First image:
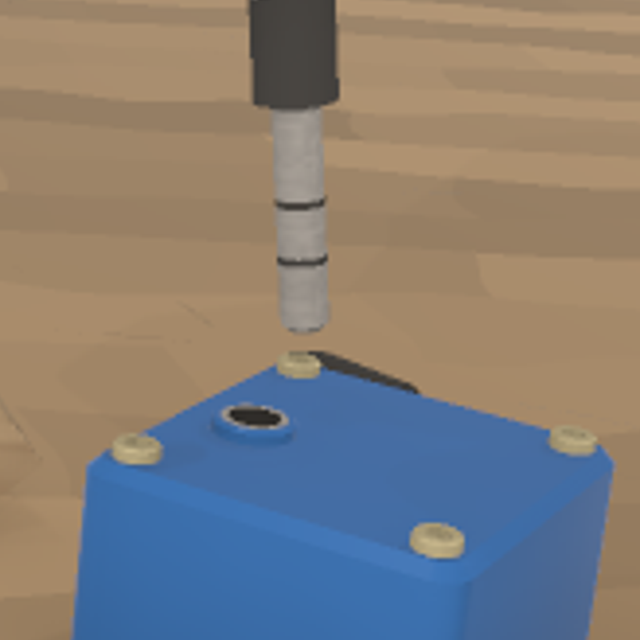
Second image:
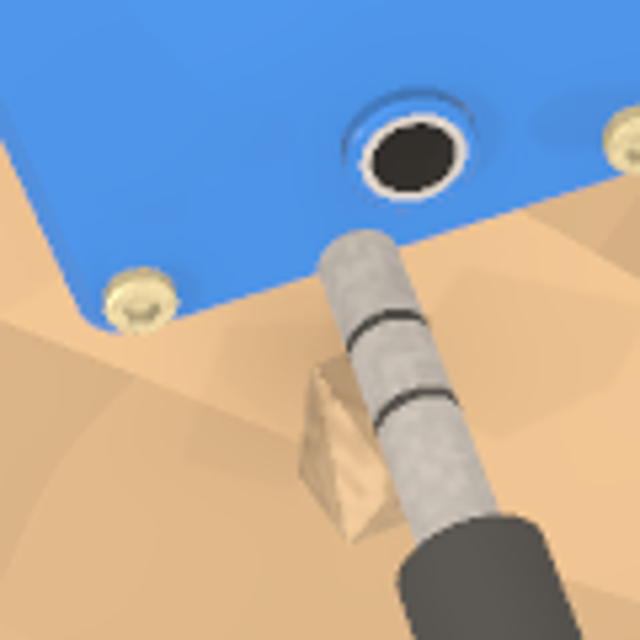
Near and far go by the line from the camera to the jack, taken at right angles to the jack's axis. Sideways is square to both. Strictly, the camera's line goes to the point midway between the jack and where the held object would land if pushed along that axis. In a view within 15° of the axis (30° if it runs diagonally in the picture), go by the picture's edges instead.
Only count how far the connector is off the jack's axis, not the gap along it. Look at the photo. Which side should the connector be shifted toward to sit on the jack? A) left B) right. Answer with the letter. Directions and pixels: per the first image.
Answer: A
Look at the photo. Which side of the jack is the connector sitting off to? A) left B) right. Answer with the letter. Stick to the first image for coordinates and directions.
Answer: B
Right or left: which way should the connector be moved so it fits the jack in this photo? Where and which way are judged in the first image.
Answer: left
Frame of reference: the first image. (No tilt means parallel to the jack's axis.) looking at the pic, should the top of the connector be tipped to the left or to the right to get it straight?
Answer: right
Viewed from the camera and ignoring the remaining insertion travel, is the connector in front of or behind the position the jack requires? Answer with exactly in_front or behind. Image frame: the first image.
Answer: behind
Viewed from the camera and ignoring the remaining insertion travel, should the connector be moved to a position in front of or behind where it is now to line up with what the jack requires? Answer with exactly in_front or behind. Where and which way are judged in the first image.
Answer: in_front
